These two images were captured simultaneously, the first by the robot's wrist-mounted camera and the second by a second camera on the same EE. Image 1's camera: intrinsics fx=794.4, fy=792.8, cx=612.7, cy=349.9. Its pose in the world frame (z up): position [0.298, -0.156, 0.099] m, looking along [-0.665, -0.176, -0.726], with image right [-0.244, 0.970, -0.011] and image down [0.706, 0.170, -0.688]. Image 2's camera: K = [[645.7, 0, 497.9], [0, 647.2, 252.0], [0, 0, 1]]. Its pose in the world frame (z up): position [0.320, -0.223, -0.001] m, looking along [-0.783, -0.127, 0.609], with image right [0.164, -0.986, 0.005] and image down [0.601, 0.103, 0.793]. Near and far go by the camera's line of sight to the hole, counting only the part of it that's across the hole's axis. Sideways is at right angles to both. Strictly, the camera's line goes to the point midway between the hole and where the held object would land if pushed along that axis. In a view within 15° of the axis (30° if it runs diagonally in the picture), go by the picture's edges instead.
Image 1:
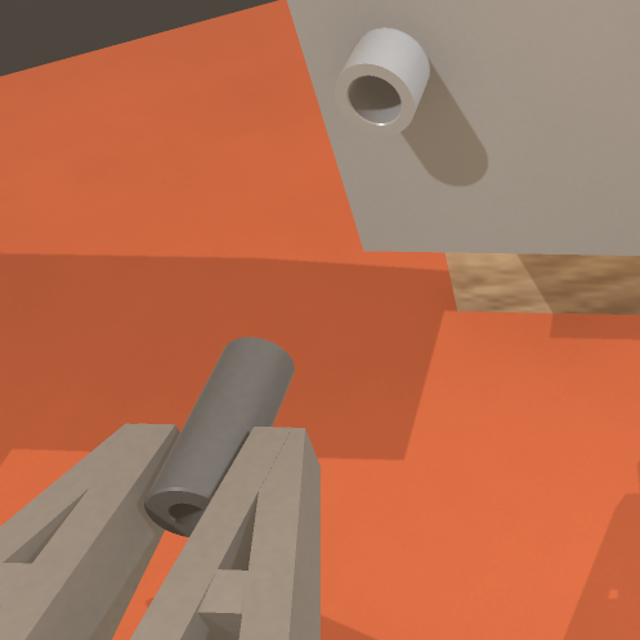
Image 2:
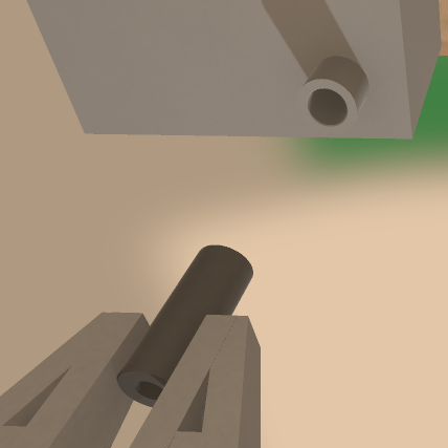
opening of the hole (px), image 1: (374, 101)
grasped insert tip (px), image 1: (258, 363)
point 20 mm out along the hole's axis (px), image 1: (331, 190)
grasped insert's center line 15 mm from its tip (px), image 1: (199, 491)
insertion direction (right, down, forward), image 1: [0.04, -0.73, 0.69]
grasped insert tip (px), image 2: (225, 265)
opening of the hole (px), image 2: (326, 107)
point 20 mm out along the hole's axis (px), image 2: (292, 166)
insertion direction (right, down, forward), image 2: [0.04, -0.61, 0.79]
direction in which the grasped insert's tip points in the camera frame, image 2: [0.10, -0.67, 0.73]
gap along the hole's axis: 45 mm
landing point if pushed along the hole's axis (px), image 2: (325, 99)
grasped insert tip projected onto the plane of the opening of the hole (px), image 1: (377, 111)

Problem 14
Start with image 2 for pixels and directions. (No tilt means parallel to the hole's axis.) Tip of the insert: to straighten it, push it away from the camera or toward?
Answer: Away

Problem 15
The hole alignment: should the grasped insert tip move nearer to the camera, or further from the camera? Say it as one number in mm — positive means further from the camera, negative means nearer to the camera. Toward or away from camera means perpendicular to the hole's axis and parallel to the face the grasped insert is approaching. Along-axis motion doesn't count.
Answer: 1

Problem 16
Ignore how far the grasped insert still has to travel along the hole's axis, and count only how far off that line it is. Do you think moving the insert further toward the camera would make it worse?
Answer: Yes

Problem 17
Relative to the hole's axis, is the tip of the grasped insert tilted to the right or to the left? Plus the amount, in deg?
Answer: 0 degrees
